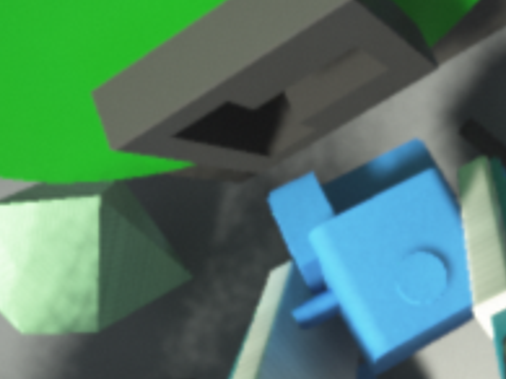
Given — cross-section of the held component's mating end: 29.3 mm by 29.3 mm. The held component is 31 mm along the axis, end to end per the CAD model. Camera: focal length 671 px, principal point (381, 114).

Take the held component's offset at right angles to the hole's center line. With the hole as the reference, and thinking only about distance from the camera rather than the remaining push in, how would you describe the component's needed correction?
Closer to the camera

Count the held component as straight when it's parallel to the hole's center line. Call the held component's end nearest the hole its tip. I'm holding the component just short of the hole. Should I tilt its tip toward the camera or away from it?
Toward the camera.

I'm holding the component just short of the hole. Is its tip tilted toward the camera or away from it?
Away from the camera.

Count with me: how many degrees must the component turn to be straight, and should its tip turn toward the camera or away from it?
4.2 degrees, toward the camera.

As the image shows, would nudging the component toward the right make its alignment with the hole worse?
Yes

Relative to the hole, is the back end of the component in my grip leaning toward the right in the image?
Yes

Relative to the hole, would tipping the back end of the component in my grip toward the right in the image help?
No

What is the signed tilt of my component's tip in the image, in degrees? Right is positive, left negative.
-3.9°
